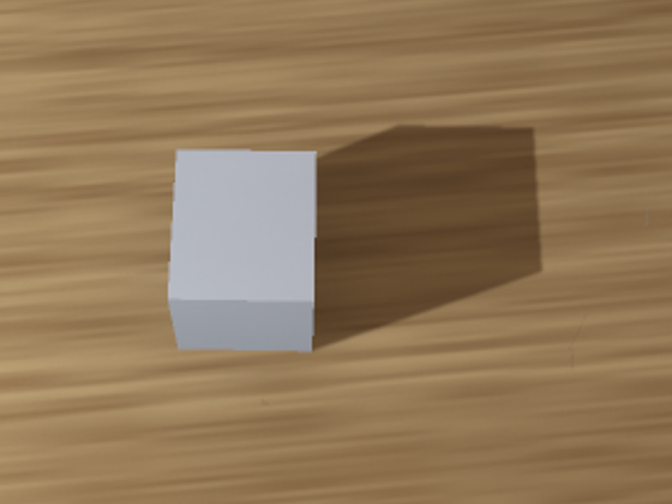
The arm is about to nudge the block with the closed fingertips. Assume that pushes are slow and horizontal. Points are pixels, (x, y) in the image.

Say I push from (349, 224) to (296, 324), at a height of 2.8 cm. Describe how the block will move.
It slides, and turns clockwise by about 20° (seen from above).
